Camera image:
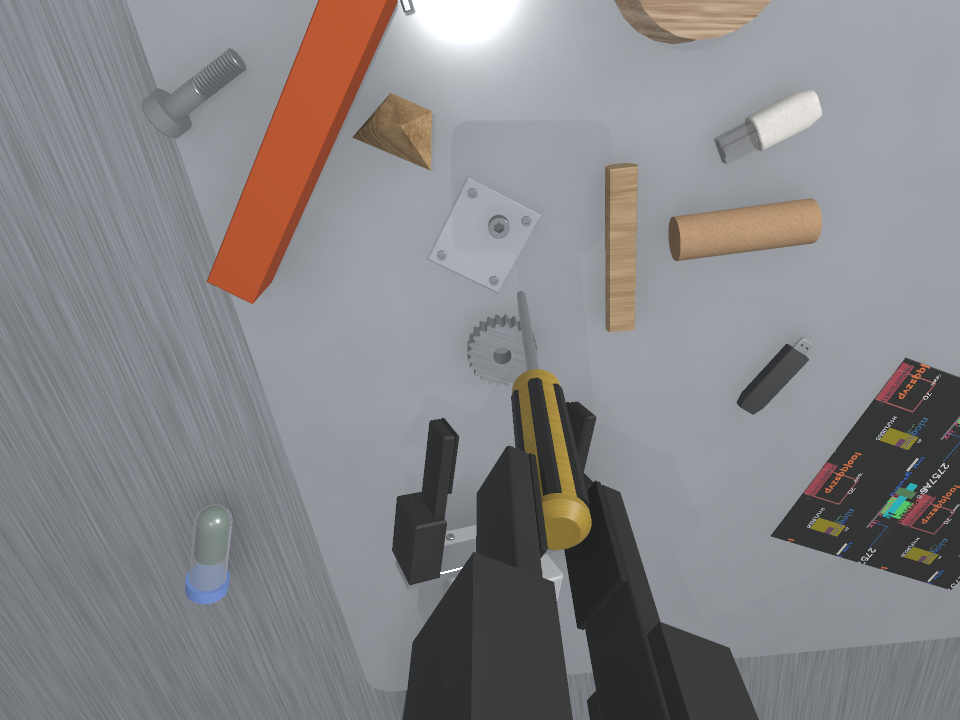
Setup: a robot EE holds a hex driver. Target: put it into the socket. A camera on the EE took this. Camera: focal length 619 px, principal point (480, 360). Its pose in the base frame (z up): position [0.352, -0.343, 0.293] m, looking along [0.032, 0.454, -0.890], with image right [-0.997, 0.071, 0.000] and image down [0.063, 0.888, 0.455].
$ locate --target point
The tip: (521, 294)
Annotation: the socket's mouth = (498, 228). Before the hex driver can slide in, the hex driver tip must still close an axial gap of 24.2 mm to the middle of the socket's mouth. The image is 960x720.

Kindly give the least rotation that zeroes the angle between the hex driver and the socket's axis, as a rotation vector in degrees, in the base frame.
[0, 0, 0]

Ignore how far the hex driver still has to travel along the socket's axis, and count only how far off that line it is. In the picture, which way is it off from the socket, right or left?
right

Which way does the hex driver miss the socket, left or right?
right

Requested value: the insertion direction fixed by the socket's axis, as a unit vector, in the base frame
[0.00, 0.00, -1.00]

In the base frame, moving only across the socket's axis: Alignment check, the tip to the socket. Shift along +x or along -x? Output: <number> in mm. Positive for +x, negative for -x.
+7.9

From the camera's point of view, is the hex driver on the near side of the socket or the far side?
The far side.

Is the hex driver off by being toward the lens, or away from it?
Away from the lens, 24.8 mm.
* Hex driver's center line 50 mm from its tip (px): (528, 343)
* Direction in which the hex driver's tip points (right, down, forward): [0.00, -0.46, 0.89]
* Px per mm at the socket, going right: 2.1
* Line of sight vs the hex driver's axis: 22°
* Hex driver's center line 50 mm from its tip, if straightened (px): (528, 342)
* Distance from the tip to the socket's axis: 25.5 mm
